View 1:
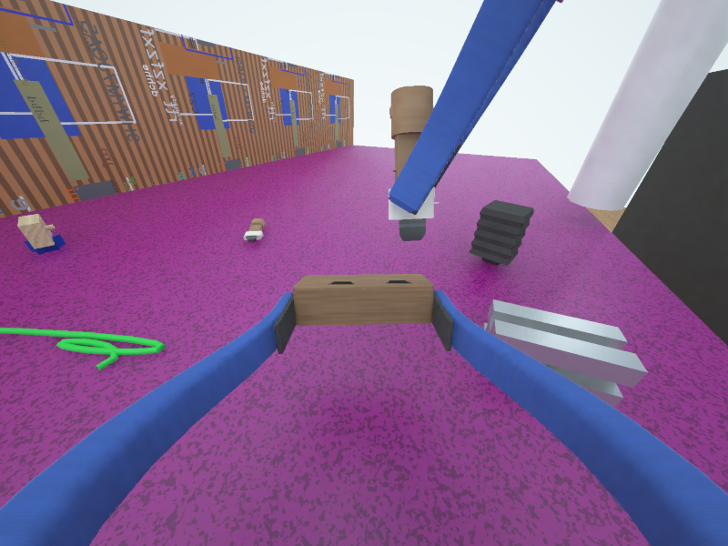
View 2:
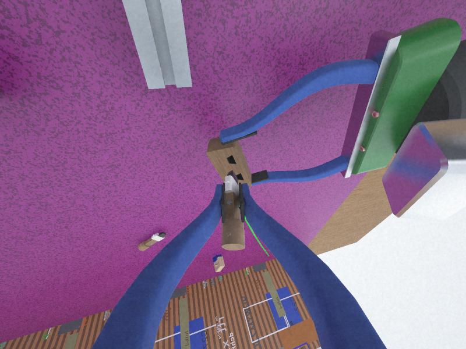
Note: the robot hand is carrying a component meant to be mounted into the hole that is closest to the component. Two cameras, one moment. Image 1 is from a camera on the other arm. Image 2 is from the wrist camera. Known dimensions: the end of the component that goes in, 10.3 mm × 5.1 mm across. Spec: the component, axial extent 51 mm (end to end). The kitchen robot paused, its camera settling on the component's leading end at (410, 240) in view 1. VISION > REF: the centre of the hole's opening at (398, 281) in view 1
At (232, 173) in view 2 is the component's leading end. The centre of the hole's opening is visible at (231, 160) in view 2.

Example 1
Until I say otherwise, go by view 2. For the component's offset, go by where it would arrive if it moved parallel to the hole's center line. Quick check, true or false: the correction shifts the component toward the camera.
False
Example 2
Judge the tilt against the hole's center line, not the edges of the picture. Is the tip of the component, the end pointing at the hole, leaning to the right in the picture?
No
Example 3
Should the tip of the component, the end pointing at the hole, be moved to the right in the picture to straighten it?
Yes
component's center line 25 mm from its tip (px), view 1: (411, 173)
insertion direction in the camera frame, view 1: [0.01, 0.98, 0.19]
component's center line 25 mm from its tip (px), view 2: (232, 203)
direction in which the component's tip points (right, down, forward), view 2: [-0.02, -0.79, 0.61]
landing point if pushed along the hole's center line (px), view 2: (233, 156)
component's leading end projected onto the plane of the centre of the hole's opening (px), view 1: (410, 283)
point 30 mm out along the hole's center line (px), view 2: (228, 191)
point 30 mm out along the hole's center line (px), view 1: (398, 209)
